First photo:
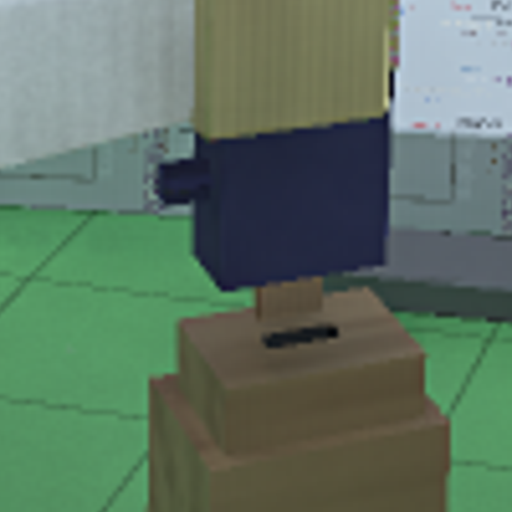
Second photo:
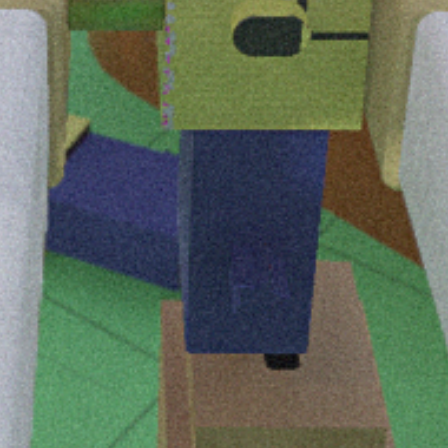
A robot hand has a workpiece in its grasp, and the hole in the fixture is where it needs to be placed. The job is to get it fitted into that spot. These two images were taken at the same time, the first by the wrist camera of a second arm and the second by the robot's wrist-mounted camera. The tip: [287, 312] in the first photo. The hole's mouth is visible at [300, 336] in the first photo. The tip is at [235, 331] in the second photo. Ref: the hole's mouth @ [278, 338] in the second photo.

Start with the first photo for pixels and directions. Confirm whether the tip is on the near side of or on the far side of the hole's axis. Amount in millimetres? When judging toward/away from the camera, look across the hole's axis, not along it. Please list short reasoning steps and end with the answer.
The first photo: tip at [287, 312], hole at [300, 336]
The second photo: tip at [235, 331], hole at [278, 338]
Let g be the gap along the axis, d the offset away from the first photo's camera, and s the offset to the right in the first photo
s ≈ -1.3 mm
In the first photo it looks 2.2 mm out along the axis: 0.89 g + 0.45 d = 2.2
In the second photo it looks -3.7 mm across the axis (right is positive): -0.98 d + 0.19 s = -3.7
Solving: g = 0.7 mm, d = 3.5 mm
=> Far side, 3.5 mm
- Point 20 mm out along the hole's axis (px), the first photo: [306, 139]
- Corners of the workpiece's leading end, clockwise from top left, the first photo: [251, 313], [315, 302], [323, 311], [258, 322]
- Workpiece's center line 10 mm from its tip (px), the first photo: [290, 216]
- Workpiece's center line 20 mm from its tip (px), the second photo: [247, 139]
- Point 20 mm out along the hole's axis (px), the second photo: [294, 147]
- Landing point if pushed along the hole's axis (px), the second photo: [234, 337]
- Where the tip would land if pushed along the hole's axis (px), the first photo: [287, 319]
